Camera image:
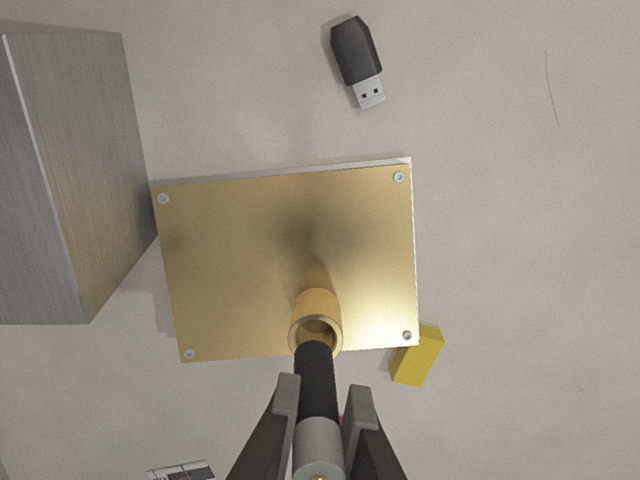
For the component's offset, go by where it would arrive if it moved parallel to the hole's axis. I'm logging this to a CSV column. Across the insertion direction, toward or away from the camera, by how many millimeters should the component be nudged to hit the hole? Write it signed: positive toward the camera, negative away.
-3.2

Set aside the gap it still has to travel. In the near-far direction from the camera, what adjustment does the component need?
Move it farther from the camera.

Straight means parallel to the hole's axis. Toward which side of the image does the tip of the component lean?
Left

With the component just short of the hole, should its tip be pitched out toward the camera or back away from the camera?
Back away from the camera

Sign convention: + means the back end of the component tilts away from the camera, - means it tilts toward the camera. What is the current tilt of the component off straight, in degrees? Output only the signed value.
+12.5
